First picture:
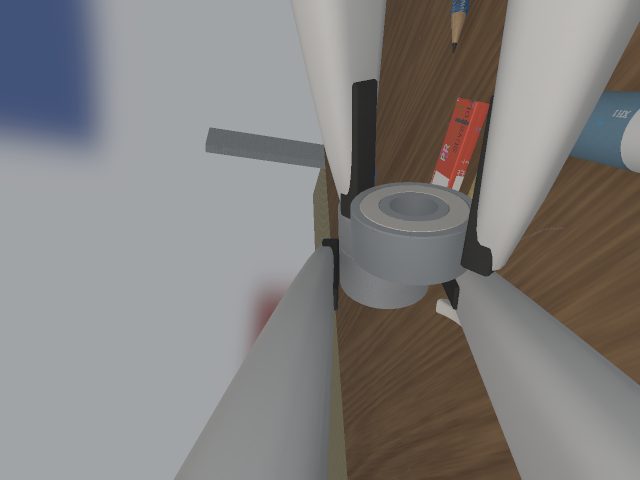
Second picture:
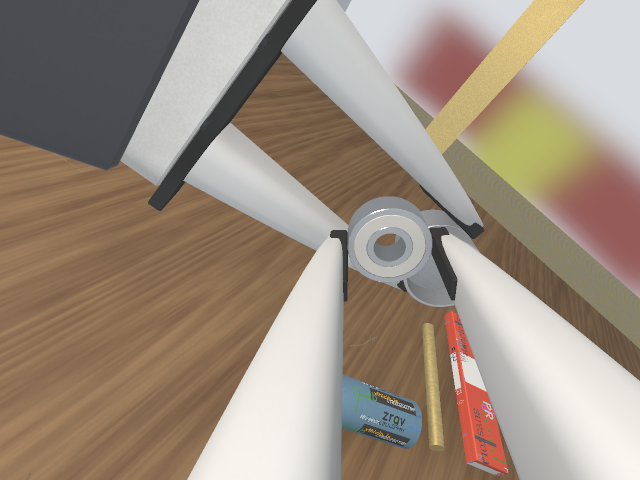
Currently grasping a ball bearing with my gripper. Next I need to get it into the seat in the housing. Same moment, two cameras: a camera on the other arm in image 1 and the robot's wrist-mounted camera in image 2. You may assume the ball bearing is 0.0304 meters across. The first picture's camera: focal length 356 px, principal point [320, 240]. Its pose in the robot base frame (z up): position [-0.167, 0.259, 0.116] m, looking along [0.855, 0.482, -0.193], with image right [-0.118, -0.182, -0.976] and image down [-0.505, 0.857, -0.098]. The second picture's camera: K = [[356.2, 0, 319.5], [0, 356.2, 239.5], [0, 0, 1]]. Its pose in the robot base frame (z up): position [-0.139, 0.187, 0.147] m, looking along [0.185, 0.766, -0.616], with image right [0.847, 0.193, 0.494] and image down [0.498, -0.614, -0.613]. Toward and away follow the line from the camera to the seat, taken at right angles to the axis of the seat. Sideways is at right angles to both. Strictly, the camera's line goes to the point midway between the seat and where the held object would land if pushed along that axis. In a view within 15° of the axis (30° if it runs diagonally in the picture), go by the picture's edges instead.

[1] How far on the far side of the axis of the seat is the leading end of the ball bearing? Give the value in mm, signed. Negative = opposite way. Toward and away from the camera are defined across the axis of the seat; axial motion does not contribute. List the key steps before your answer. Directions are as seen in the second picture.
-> The second picture: leading end at [386, 232], seat at [444, 275]
The first picture: leading end at [409, 248], seat at [387, 205]
Let g be the gap along the axis, d the offset away from the second picture's camera, and s the offset to the right in the second picture
s ≈ -16.2 mm
In the second picture it looks -23.0 mm out along the axis: 0.58 g + 0.81 d + 0.07 s = -23.0
In the first picture it looks -11.0 mm out along the axis: 0.9 g + 0.41 d + 0.13 s = -11.0
Solving: g = 3.6 mm, d = -29.6 mm
Final answer: -29.6
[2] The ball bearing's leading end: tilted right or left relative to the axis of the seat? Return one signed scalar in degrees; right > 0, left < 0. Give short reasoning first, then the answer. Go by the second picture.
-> Leading end at [386, 232]
10 mm back along its center line: [388, 244]
If it were straight, that would be at [388, 244]
The difference has a component of 0.0 px right
At about 2.76 px/mm, that's 0.0 / 2.76 = 0.0 mm
Its rear end leans asin(0.0 / 10) = 0° that way
Final answer: 0
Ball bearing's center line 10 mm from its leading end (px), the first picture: [412, 214]
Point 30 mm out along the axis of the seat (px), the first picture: [391, 115]
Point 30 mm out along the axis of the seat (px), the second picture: [464, 321]
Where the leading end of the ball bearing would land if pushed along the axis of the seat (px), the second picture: [385, 229]
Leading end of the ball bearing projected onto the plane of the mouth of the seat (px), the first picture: [408, 260]
